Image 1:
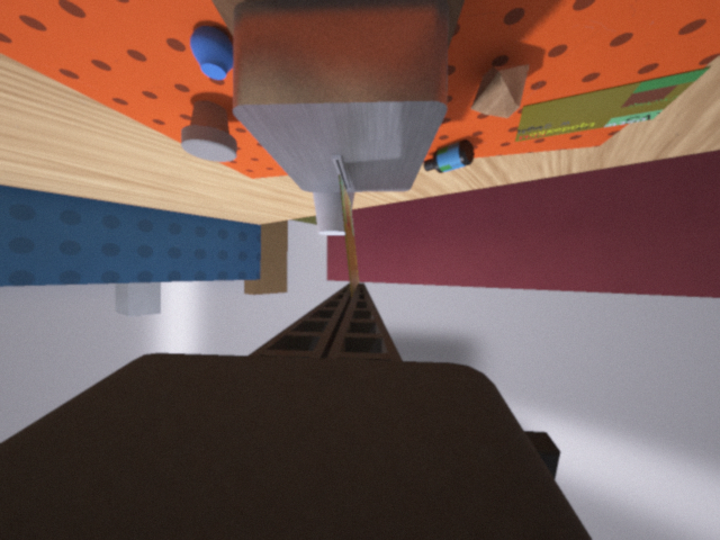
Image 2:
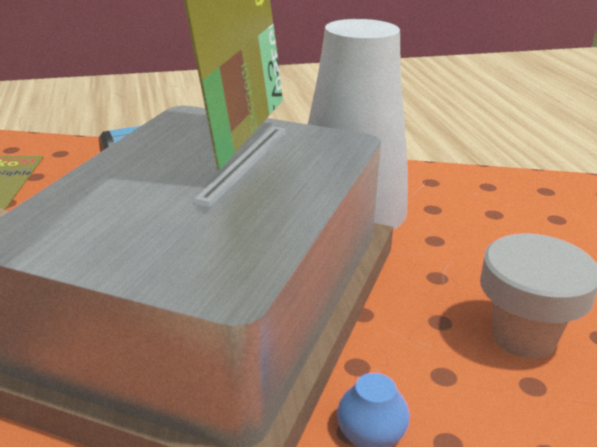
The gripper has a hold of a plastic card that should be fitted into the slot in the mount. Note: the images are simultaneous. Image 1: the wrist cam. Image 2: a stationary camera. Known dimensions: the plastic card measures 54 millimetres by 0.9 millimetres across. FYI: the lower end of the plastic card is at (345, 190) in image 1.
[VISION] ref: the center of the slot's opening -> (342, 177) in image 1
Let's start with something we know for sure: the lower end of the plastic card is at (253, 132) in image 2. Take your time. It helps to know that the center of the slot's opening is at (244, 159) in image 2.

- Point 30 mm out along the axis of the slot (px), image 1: (342, 224)
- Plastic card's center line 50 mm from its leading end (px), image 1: (353, 264)
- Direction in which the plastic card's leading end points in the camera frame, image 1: [-0.11, -0.99, 0.06]
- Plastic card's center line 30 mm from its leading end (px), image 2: (238, 40)
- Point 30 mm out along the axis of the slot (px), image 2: (242, 67)
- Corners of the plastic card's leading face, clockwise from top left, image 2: (279, 102), (282, 102), (221, 168), (219, 168)
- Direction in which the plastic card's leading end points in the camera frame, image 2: [0.11, 0.85, 0.51]
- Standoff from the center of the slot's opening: 5.8 mm
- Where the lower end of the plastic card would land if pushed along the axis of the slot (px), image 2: (253, 148)
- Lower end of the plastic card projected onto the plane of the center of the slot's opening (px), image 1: (345, 181)
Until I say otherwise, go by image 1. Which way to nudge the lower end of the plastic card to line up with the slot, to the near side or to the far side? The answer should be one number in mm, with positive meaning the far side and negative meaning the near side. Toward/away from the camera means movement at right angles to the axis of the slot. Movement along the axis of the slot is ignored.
-8.8
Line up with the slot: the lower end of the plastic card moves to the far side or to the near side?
Near side
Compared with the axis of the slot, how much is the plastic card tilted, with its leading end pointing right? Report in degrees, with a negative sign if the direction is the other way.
-6
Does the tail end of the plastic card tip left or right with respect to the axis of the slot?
Right
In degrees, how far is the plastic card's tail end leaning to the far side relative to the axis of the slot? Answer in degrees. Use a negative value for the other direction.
-4
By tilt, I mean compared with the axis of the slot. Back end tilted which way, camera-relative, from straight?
Toward the camera.
